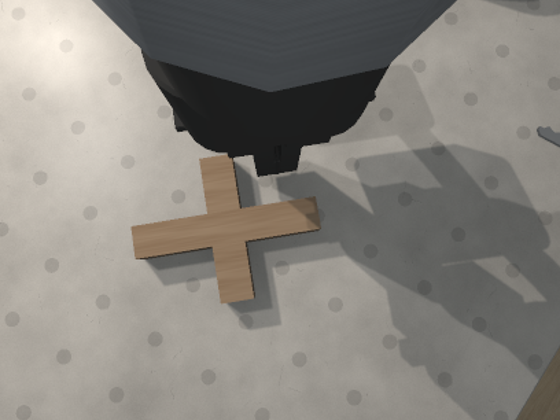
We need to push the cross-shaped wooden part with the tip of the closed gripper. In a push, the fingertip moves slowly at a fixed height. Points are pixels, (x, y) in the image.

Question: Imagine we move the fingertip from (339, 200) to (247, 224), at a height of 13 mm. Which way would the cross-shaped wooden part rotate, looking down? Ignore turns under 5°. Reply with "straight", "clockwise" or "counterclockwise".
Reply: straight
